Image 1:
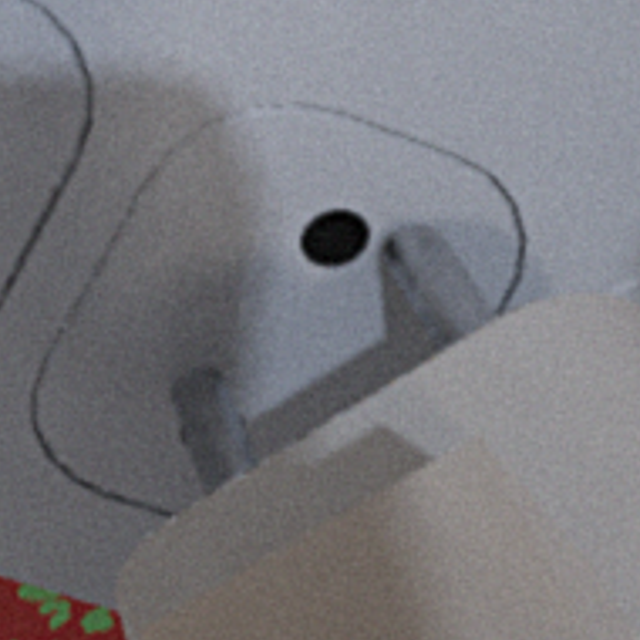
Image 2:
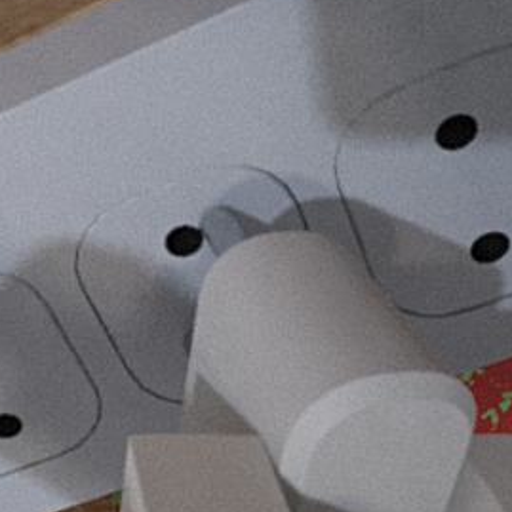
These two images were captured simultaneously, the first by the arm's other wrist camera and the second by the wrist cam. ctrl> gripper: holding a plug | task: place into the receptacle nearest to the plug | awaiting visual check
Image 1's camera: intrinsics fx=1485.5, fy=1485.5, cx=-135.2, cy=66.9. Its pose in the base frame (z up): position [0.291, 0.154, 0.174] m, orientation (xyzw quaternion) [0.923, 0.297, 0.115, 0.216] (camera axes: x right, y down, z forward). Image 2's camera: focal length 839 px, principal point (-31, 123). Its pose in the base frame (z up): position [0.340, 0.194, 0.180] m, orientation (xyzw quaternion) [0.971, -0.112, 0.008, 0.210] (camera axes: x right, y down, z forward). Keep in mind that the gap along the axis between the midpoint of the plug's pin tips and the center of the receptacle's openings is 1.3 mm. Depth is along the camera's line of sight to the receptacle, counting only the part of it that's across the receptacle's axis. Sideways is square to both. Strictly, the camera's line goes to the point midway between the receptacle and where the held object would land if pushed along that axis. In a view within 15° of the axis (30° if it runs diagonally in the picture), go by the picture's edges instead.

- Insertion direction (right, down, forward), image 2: [0.01, -0.44, 0.90]
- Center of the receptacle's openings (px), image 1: (271, 337)
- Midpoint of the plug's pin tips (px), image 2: (204, 281)
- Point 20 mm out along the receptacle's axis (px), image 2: (252, 402)
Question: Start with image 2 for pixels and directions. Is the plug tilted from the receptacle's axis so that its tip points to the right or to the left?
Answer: Left
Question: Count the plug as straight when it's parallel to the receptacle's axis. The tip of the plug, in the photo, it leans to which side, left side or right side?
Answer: left
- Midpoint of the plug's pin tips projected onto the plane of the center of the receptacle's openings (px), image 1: (296, 305)
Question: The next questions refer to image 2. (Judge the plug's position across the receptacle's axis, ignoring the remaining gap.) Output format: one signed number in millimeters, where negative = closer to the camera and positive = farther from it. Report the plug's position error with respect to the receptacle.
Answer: -3
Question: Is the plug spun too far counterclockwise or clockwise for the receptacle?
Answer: Clockwise
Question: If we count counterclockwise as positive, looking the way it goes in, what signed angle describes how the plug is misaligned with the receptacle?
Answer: -27°
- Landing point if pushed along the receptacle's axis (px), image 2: (202, 275)
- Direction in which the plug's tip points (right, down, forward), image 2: [-0.10, -0.44, 0.89]
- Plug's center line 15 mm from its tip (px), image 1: (376, 465)
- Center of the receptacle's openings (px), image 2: (209, 293)
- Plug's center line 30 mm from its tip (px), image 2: (309, 462)
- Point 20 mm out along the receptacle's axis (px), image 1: (351, 527)
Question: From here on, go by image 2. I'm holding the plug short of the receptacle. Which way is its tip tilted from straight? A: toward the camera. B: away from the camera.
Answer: A
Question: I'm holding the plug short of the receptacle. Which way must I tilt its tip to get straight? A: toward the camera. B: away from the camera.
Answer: B
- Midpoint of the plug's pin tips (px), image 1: (300, 315)
